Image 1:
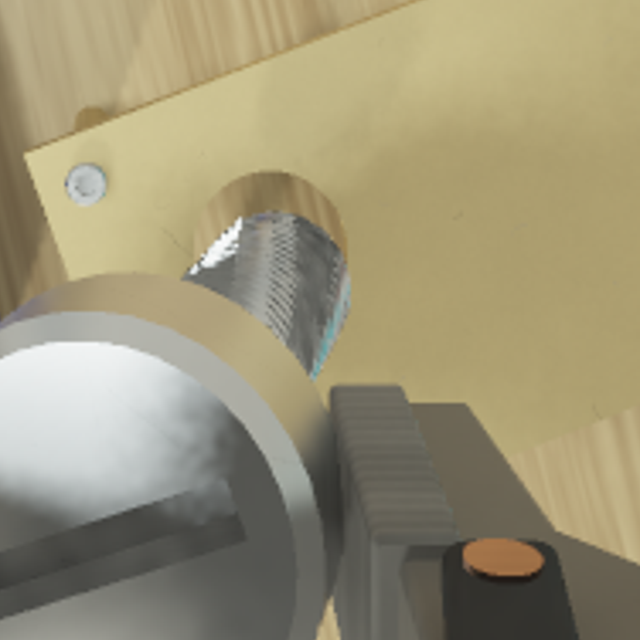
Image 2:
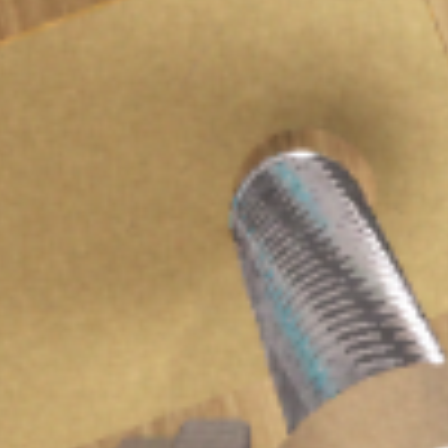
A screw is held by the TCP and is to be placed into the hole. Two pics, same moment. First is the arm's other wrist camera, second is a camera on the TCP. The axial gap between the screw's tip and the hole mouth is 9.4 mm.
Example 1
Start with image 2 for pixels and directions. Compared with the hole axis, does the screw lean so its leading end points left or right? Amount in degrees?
Left, 13°

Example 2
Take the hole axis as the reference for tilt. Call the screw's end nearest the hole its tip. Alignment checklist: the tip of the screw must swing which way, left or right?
right

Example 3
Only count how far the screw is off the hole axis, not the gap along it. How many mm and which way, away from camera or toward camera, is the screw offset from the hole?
1.6 mm toward the camera.

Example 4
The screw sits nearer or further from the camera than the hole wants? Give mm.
Nearer, 1.6 mm.
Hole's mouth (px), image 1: (270, 249)
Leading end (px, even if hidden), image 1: (279, 283)
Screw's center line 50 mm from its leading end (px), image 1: (189, 413)
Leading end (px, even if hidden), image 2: (296, 213)
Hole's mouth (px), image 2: (305, 197)
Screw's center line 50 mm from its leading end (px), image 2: (381, 427)
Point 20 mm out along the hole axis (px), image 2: (290, 265)
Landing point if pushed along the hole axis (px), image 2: (303, 183)
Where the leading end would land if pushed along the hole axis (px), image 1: (272, 264)

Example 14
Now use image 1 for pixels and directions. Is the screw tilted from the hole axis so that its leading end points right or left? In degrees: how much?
Right, 13°

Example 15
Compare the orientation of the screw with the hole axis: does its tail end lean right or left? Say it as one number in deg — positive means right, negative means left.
-13

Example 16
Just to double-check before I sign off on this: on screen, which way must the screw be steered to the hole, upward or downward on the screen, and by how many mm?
Upward, 1.7 mm
